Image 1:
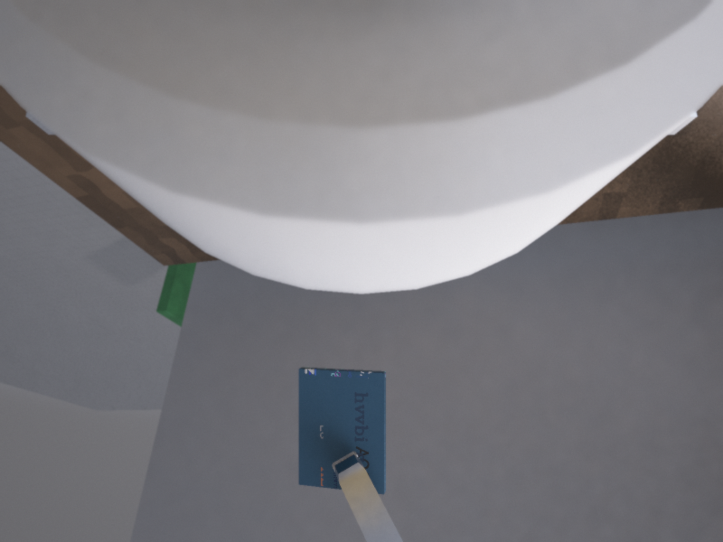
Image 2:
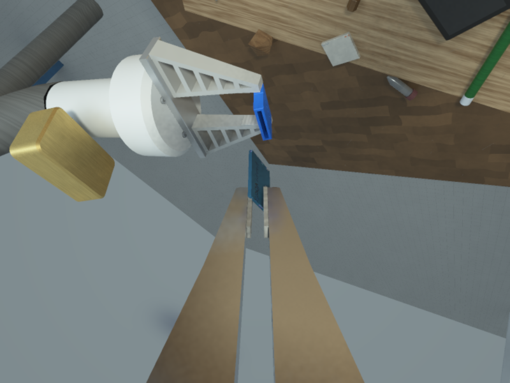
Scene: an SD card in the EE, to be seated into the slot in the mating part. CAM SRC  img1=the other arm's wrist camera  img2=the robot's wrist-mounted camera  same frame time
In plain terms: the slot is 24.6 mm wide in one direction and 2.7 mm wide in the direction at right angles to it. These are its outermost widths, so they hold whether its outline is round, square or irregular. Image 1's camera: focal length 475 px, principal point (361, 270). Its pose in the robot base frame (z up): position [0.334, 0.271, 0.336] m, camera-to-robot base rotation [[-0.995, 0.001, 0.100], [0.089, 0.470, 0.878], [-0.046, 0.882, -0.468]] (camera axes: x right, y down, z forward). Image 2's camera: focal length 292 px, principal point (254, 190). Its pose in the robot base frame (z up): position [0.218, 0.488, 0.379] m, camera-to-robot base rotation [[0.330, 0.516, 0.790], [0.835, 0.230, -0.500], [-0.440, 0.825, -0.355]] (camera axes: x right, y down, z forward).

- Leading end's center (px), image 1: (341, 369)
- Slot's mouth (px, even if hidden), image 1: (361, 279)
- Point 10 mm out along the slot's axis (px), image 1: (361, 315)
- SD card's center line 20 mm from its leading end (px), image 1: (341, 443)
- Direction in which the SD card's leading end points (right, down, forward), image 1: [0.00, -1.00, 0.01]
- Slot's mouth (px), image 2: (263, 125)
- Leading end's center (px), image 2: (259, 161)
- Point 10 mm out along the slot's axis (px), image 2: (263, 137)
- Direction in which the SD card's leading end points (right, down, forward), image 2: [0.01, -0.84, 0.54]
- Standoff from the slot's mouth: 24 mm
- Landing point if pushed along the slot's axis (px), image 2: (259, 132)
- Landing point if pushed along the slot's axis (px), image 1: (341, 279)

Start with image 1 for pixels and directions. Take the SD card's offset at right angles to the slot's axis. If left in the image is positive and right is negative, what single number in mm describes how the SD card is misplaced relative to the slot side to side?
+5 mm

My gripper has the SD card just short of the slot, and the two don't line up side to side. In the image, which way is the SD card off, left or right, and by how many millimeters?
Left, 5 mm

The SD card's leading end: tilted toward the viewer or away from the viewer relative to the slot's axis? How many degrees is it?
0°

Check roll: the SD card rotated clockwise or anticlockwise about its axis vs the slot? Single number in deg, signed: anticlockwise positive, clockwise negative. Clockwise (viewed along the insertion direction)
14

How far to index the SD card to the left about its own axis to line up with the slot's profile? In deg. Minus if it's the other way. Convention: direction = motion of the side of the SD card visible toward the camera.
-14

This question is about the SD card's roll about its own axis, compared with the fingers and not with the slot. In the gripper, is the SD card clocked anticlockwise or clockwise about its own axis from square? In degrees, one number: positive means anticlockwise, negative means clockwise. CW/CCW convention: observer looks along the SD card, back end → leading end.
26

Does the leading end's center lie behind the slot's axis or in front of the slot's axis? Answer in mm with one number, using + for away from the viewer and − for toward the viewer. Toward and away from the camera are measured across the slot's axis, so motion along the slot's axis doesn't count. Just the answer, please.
-3

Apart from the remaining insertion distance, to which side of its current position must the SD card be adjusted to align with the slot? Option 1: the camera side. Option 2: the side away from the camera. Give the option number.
2
